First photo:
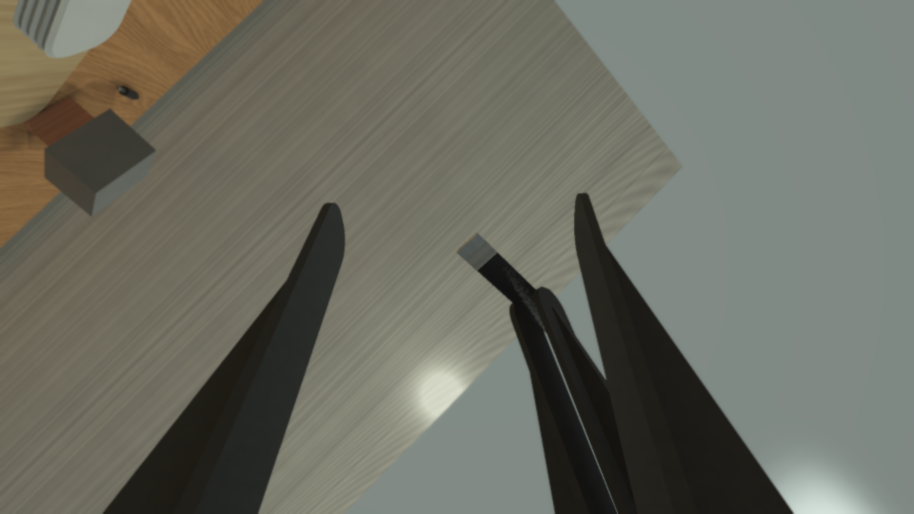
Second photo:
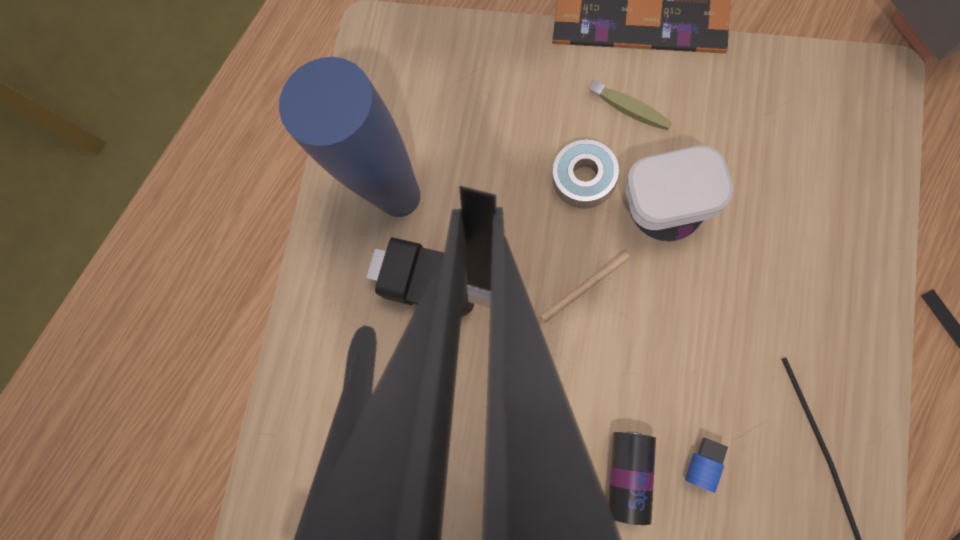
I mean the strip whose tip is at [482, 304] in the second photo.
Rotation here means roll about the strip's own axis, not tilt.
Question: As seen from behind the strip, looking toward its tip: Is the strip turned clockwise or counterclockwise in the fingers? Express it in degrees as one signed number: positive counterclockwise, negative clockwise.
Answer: -18.4

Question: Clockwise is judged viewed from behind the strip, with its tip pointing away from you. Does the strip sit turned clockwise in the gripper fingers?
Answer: Yes

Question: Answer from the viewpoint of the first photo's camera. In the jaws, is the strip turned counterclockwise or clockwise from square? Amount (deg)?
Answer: Counterclockwise, 18.4°
